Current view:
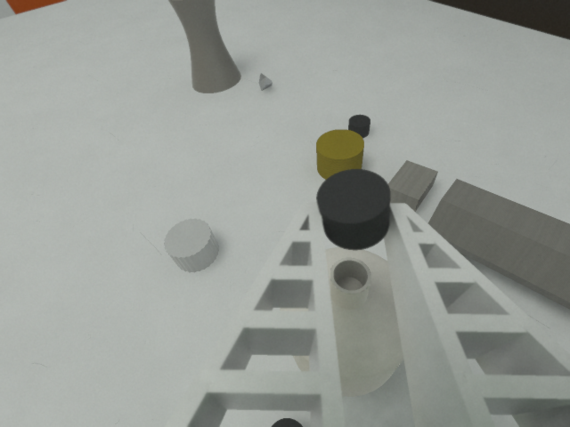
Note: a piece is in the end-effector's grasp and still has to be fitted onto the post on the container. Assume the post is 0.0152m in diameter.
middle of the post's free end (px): (350, 274)
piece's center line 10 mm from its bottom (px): (352, 200)
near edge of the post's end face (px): (348, 293)
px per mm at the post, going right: 2.8
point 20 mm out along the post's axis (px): (353, 245)
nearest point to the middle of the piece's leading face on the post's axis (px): (356, 223)
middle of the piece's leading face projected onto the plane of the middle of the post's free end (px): (349, 274)

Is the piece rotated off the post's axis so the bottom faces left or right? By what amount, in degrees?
8° right
